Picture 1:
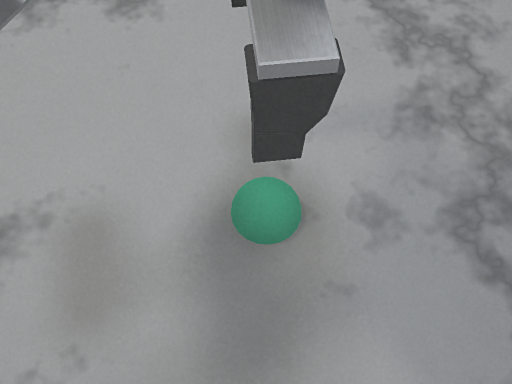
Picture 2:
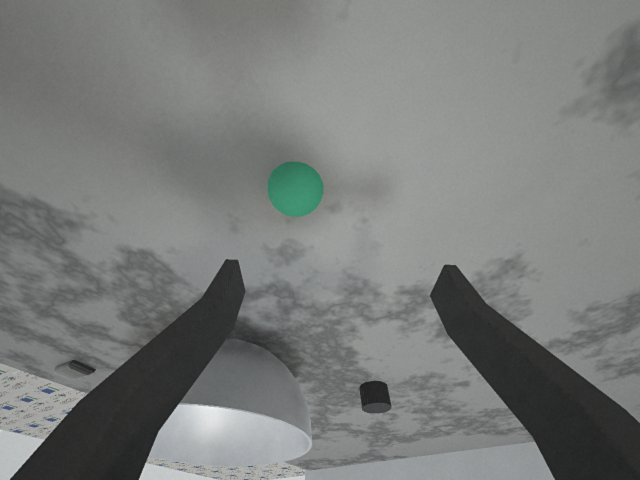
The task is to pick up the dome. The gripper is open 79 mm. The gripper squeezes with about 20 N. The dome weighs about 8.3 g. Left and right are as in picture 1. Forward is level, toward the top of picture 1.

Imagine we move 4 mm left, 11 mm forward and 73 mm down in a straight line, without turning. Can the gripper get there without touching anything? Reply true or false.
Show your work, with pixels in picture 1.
Path of the gripper's tip: [263, 71] to [254, 148]
Height above the table: 82 mm to 8 mm
After 65 mm, a finger hits the dome at [267, 205].
Answer: false
